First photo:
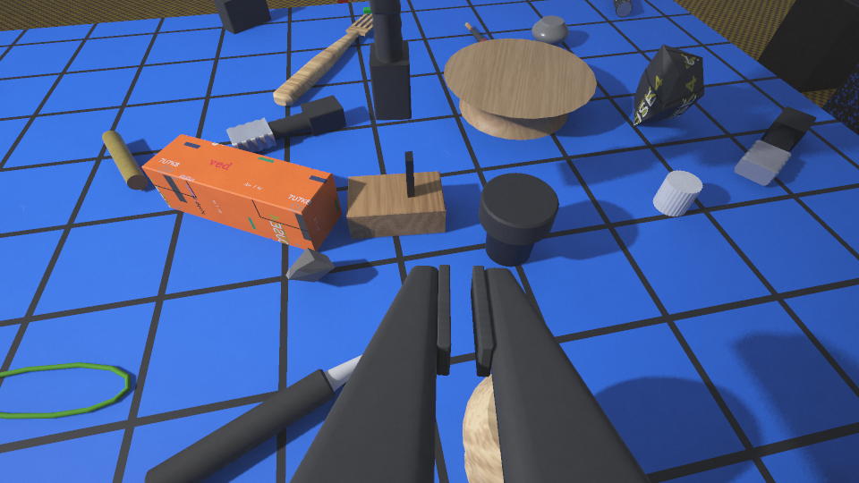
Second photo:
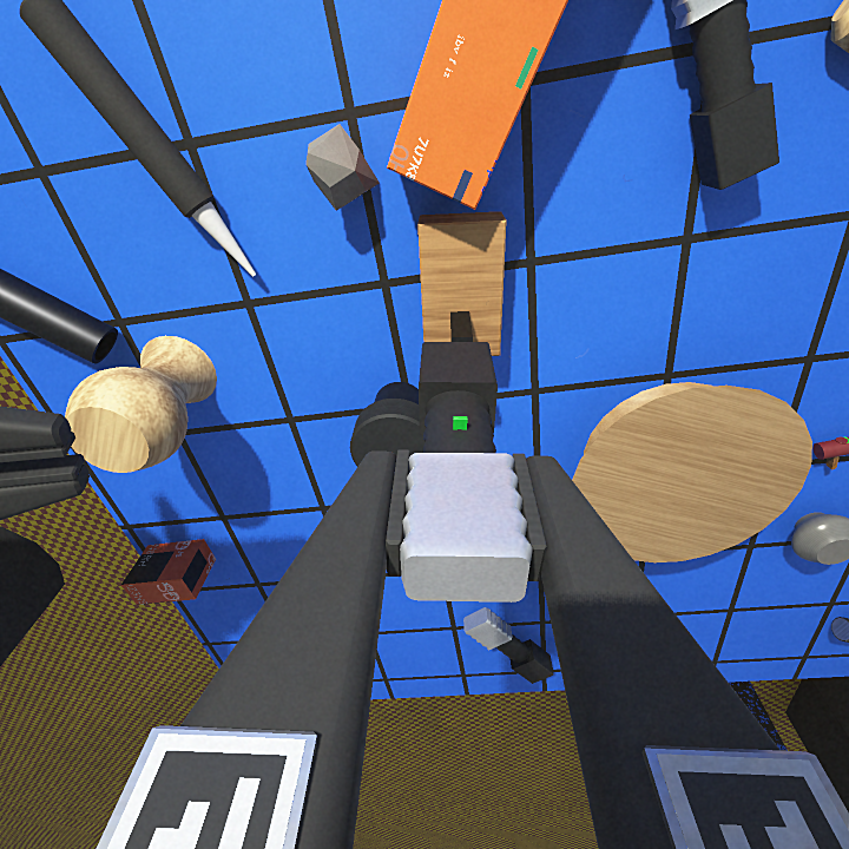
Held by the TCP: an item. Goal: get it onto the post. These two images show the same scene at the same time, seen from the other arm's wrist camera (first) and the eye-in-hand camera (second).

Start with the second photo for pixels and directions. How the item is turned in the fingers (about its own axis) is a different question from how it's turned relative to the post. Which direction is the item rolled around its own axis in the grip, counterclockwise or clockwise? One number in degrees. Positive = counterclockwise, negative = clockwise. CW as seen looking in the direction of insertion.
2
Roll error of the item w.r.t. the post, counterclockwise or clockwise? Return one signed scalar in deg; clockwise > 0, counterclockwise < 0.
2
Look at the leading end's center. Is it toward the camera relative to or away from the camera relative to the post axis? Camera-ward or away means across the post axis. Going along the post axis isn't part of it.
Toward
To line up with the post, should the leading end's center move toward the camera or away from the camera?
Away
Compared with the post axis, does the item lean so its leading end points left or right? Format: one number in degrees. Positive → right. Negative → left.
0
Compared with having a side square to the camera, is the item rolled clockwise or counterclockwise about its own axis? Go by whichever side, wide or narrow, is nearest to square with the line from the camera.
Clockwise
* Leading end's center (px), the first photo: [393, 107]
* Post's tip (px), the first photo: [409, 156]
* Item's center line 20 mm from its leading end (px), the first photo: [390, 61]
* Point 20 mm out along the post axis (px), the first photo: [407, 120]
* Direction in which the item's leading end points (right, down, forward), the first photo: [0.00, 0.63, 0.78]
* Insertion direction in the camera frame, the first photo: [0.00, 0.63, 0.78]
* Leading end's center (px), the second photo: [455, 366]
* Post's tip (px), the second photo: [462, 342]
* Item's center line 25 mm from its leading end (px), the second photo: [457, 413]
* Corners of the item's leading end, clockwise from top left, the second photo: [422, 341], [489, 341], [486, 389], [422, 389]
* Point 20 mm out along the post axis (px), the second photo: [464, 369]
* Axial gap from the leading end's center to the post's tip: 28.9 mm
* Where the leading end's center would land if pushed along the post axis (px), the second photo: [453, 326]
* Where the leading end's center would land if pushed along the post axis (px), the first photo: [397, 160]
